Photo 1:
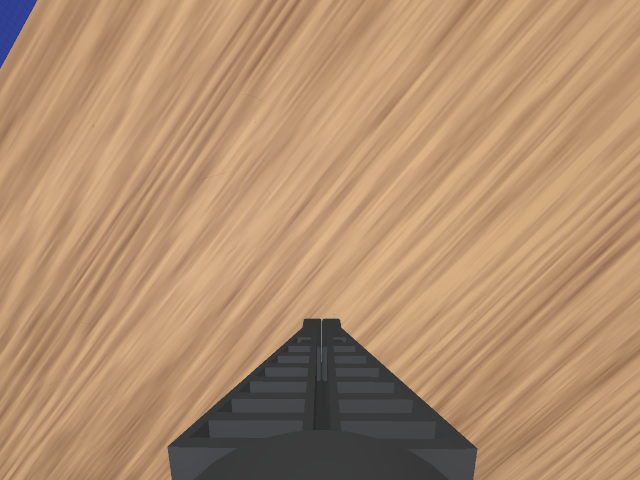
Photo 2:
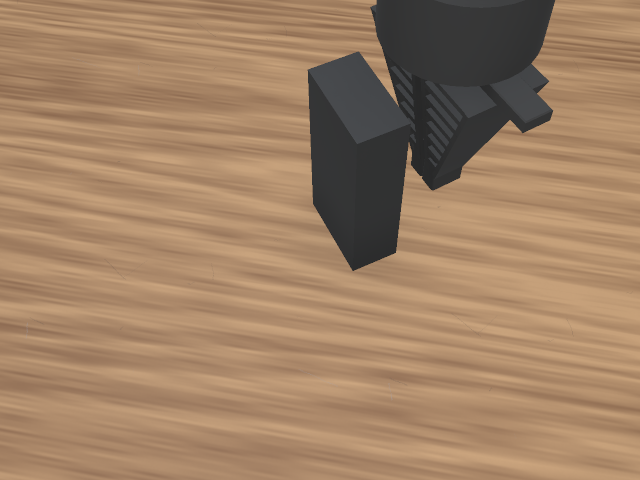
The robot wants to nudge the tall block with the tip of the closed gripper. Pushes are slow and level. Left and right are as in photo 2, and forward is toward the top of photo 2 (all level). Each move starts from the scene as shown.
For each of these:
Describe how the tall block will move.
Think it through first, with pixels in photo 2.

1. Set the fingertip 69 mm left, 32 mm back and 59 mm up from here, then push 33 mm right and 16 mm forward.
Center of mass: [355, 168]
Path: [271, 141] to [360, 108]
The push is 79 mm up, and the edge of the base is 11 mm past the center of mass.
Tipping takes table friction over about 0.1, and most tables have more.
Answer: It starts to tip over.

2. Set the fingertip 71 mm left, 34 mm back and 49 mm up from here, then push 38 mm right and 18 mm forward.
Center of mass: [355, 168]
Path: [267, 161] to [365, 124]
The push is 69 mm up, and the edge of the base is 11 mm past the center of mass.
Tipping takes table friction over about 0.2, and most tables have more.
Answer: It starts to tip over.
